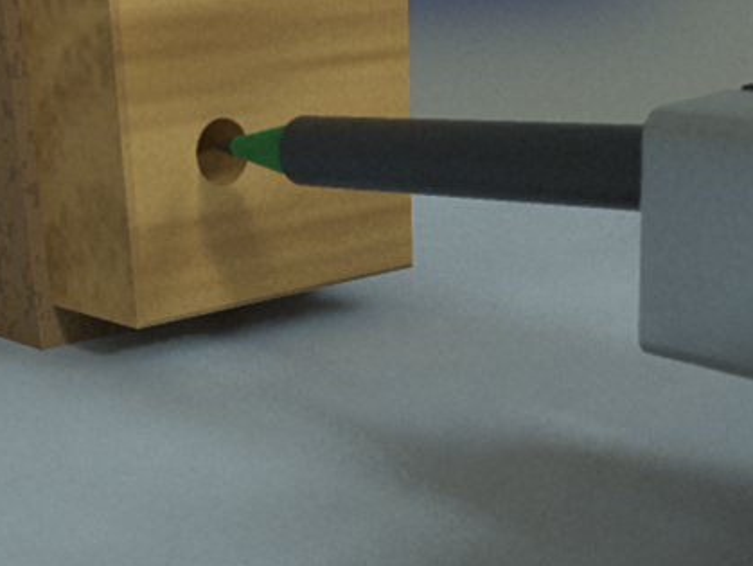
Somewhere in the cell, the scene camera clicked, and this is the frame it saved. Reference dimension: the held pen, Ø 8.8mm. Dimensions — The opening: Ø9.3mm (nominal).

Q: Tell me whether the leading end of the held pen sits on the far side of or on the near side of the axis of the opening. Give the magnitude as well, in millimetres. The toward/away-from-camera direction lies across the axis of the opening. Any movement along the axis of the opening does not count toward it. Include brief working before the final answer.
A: Leading end at (216, 146), opening at (222, 152)
Gap along the axis ≈ 5.2 mm
Pushed straight in, it lands at (194, 143)
Its miss has a component of 28.8 px to the near side
Scale that way ≈ 5.77 px/mm
Offset = 28.8 / 5.77 = 5.0 mm
Answer: 5.0 mm to the near side
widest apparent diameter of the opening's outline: 68 px
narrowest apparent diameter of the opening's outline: 52 px
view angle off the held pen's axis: 37°
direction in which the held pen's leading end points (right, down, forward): [-0.65, -0.24, 0.72]
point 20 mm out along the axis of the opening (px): (313, 164)
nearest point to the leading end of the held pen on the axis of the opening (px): (245, 155)
